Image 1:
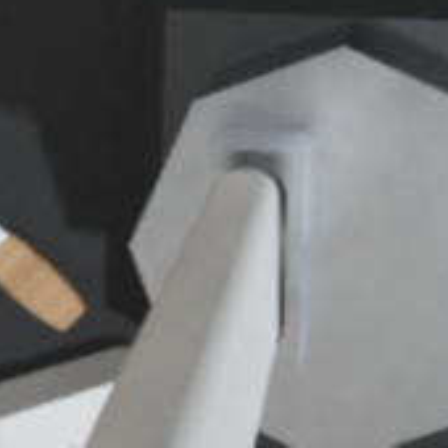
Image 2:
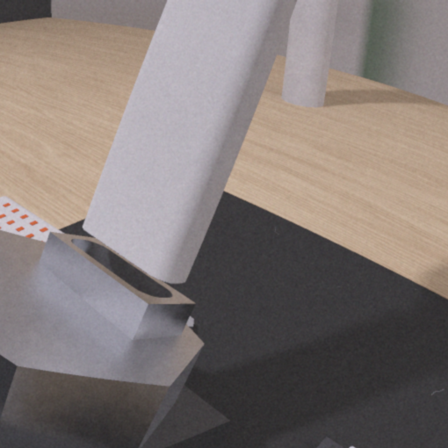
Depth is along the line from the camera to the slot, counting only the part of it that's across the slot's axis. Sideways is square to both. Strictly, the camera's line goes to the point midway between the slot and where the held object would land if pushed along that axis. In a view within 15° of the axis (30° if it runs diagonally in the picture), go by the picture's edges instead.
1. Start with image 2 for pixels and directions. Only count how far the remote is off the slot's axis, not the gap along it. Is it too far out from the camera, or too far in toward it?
Too far in toward the camera, 1.7 mm.
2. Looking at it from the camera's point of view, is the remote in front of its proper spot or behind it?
front
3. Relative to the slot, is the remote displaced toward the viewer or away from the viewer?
Toward the viewer
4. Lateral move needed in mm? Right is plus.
-2.1 mm
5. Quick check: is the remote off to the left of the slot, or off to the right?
It's off to the right.
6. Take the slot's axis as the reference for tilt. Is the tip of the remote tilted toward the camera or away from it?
away
